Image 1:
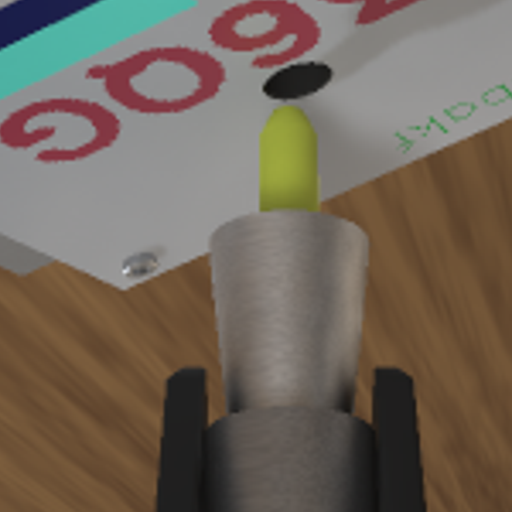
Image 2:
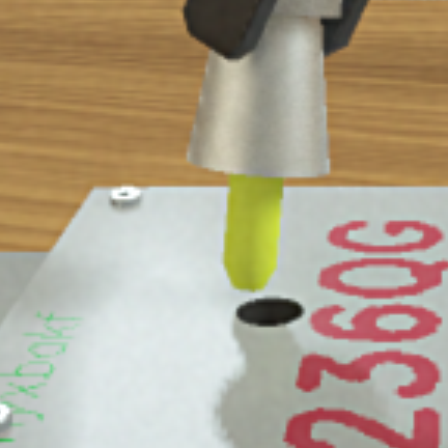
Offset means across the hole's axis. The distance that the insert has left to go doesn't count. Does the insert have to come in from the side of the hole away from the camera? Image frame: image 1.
Yes

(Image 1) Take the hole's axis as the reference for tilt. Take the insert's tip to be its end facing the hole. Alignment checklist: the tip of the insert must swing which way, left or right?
left

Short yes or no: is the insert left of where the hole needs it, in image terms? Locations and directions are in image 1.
Yes

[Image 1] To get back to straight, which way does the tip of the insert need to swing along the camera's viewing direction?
Toward the camera

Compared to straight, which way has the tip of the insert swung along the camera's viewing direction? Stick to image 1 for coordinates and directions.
Away from the camera

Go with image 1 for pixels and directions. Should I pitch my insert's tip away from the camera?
No.
